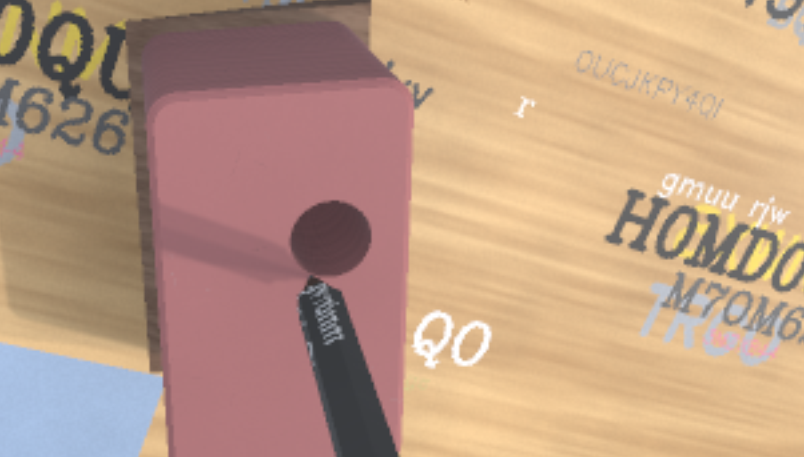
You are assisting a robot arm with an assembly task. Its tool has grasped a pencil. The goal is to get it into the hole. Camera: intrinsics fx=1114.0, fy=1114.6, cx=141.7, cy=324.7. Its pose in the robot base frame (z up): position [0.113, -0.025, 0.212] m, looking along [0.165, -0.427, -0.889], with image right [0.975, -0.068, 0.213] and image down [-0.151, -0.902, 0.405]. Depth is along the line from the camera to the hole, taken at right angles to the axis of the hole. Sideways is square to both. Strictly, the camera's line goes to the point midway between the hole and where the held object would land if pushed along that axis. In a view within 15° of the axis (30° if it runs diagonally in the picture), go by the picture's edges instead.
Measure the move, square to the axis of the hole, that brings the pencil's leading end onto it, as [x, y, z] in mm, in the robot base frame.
[3.1, 6.2, 0.6]

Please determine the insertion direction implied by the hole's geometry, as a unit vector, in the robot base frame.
[0.20, 0.00, -0.98]

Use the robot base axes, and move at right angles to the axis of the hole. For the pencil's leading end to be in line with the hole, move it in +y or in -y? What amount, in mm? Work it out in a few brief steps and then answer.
Move right ≈ 5.2 mm, along [0.91, 0.36, 0.19]
Move away from the camera ≈ -4.7 mm, along [0.36, -0.93, 0.07]
y: 5.2 × 0.36 + -4.7 × -0.93 = 6.2 mm
So: +y, 6.2 mm

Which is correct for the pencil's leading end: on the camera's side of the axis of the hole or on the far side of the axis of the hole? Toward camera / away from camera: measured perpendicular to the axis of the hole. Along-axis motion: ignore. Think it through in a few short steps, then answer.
Leading end at (311, 276), hole at (330, 239)
Gap along the axis ≈ 0.2 mm
Pushed straight in, it lands at (311, 276)
Its miss has a component of 26.3 px away from the camera
Scale that way ≈ 5.65 px/mm
Offset = 26.3 / 5.65 = 4.7 mm
So: far side

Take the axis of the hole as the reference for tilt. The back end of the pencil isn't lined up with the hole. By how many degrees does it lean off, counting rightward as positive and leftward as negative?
-2°

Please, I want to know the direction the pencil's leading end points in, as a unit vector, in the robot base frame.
[0.22, 0.06, -0.97]

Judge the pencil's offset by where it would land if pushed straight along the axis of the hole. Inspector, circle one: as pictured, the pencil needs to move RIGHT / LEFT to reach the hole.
Right

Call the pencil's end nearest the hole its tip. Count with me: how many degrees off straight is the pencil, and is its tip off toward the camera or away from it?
3 degrees, toward the camera.

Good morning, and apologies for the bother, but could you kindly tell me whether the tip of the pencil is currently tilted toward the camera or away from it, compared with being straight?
Toward
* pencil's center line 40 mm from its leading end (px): (352, 410)
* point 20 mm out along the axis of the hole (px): (354, 289)
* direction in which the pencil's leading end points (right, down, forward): [0.00, -0.48, 0.88]
